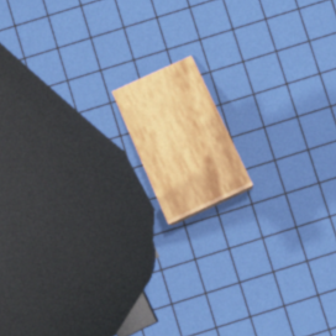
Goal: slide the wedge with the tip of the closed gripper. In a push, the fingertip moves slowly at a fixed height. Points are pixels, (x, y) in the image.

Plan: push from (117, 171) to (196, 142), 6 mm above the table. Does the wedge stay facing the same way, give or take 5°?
No
